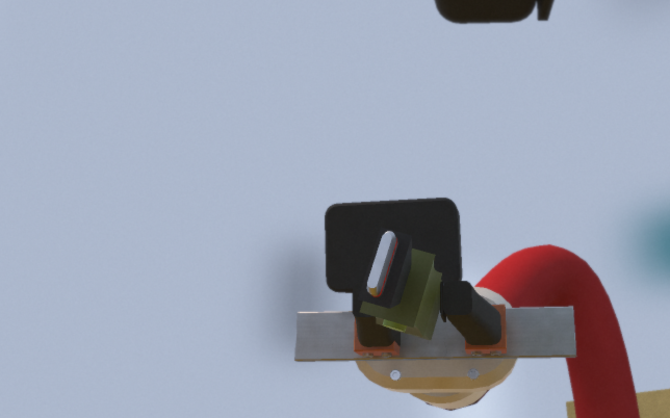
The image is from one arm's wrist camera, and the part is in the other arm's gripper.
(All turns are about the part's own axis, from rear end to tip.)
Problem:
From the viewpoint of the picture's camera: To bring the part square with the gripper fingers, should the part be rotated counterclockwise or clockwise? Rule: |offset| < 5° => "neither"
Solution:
Counterclockwise
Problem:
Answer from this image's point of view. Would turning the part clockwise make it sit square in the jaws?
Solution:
No
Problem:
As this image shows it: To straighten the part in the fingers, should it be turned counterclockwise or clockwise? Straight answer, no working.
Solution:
Counterclockwise
